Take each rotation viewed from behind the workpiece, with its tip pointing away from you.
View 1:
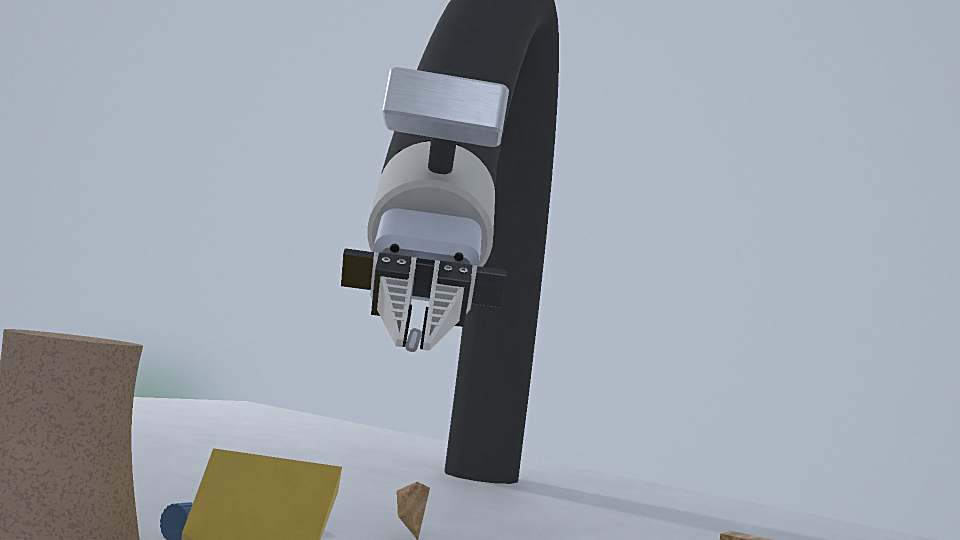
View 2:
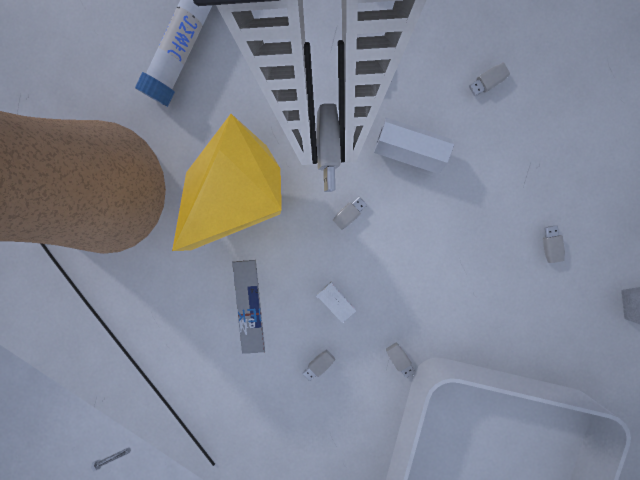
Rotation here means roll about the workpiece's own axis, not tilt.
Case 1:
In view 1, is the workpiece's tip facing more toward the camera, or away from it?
Toward
